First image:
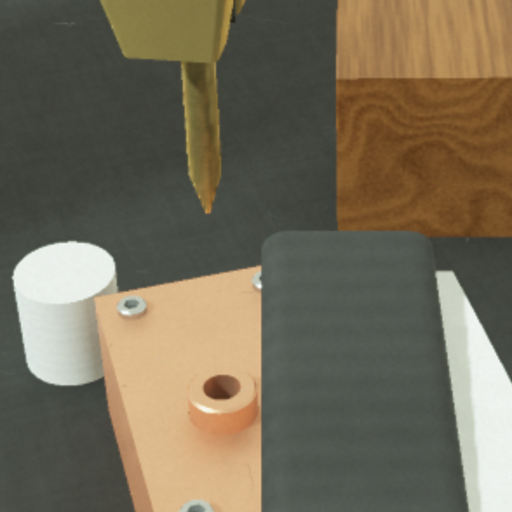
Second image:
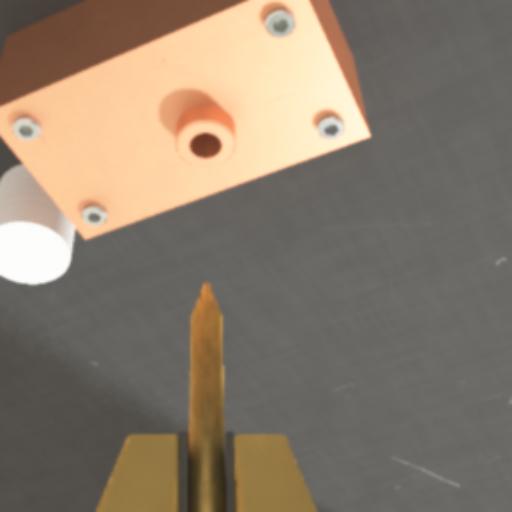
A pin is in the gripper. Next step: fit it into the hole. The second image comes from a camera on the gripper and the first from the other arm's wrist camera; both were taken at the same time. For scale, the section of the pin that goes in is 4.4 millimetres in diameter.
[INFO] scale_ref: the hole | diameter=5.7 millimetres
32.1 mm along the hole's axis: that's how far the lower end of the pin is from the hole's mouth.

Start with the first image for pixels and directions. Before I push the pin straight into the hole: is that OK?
Yes. It's lined up and straight, so slide it straight in.
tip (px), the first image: (207, 212)
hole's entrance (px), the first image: (221, 387)
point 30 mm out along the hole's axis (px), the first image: (210, 224)
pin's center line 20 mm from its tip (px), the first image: (199, 86)
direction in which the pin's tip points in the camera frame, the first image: [0.03, 0.83, 0.56]
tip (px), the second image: (206, 283)
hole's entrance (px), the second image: (205, 145)
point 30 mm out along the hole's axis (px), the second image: (205, 272)
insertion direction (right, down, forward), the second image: [0.00, -0.68, 0.73]
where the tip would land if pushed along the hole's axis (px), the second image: (206, 146)
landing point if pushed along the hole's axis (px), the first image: (220, 388)
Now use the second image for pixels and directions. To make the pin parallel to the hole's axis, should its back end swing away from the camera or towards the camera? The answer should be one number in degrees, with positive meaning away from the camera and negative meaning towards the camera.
0
